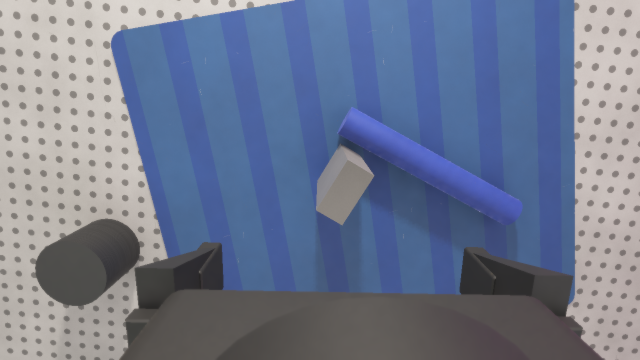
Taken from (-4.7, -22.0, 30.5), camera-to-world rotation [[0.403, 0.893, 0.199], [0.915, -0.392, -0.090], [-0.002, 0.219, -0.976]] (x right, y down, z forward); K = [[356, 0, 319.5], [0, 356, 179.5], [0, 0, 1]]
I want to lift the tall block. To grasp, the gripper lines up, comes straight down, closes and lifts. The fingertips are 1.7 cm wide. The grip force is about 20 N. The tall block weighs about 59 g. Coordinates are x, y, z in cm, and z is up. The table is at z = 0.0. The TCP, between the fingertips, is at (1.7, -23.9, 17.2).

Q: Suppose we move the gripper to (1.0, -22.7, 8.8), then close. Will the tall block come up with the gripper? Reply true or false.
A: false

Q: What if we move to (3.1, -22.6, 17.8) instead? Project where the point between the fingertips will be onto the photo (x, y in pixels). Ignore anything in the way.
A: (387, 293)

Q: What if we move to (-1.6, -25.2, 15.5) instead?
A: (282, 197)
